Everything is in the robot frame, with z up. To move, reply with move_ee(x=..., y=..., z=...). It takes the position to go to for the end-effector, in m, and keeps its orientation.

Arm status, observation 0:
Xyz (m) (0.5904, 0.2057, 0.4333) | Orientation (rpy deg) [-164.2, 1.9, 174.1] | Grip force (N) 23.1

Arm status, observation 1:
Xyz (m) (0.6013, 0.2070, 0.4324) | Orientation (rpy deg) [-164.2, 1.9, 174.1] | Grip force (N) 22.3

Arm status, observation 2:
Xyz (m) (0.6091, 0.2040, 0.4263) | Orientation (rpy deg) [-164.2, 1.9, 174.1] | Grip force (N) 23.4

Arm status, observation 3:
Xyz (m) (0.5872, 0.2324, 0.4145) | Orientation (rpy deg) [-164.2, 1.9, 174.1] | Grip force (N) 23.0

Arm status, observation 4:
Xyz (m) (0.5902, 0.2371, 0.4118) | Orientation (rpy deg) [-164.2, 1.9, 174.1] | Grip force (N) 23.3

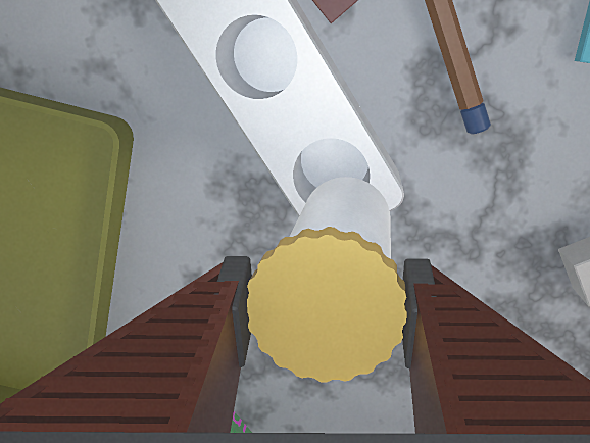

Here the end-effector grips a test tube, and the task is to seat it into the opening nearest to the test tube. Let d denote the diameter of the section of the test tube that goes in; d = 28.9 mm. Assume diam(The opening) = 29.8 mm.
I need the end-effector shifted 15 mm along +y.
move_ee(x=0.5902, y=0.2521, z=0.4118)
